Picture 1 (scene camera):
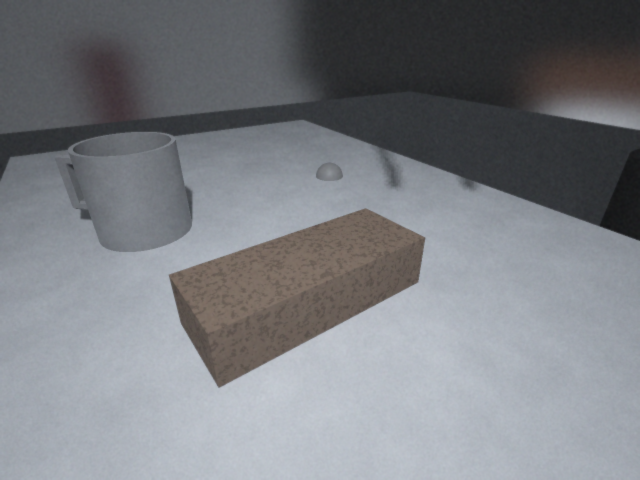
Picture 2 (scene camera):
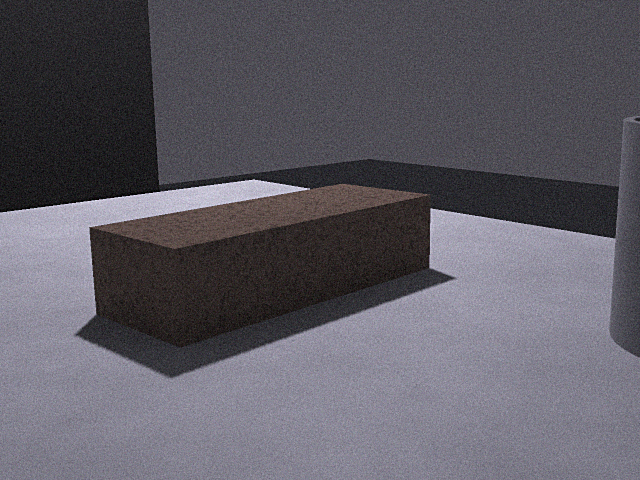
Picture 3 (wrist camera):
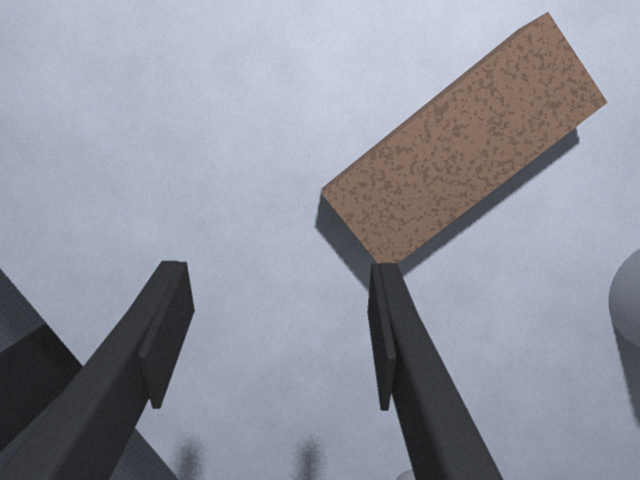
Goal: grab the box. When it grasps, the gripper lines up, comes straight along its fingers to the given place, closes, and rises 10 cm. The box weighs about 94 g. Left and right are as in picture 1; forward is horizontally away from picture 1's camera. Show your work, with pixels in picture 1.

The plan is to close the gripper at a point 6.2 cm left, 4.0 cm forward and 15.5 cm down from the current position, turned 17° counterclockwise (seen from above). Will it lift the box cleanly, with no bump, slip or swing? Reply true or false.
Open fingertips: [321, 221] and [378, 214]
Their height above the table: 2.9 cm
Way in: clear.
The fingers overlap it by 0.7 cm from their tips.
They meet a corner or a slope.
That's too steep for friction to hold.
Answer: false
